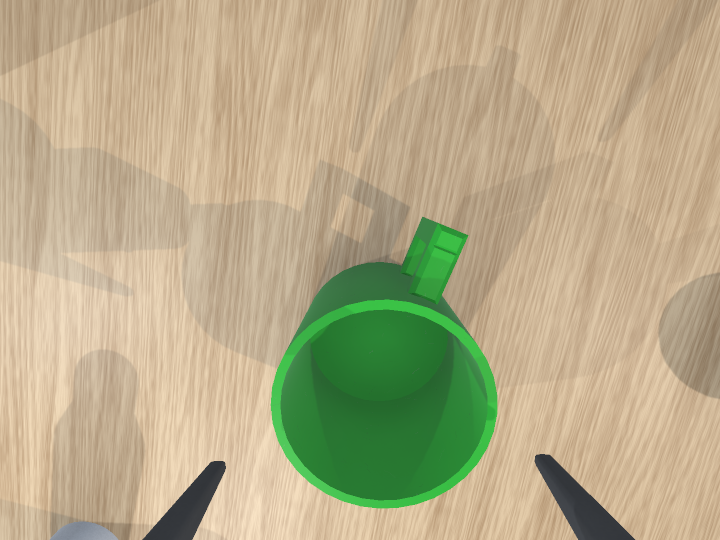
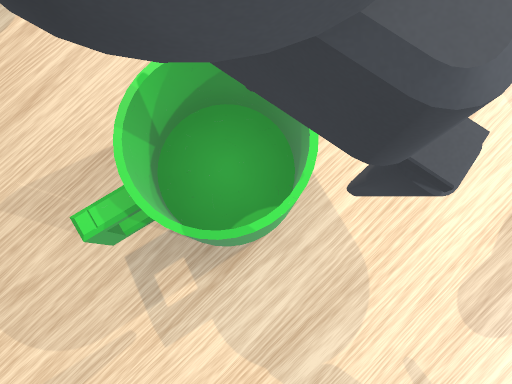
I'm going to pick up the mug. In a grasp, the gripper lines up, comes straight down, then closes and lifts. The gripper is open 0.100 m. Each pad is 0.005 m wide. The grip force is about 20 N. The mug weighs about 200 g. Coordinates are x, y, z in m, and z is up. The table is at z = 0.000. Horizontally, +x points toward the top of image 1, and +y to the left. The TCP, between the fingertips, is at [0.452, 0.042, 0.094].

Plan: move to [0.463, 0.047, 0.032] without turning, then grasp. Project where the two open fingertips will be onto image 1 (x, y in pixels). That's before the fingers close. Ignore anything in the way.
[259, 359] and [472, 353]

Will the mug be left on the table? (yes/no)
no

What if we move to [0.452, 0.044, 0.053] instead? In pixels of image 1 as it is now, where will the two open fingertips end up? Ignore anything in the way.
[255, 402] and [491, 396]

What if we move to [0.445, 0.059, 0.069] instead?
[206, 439] and [463, 434]
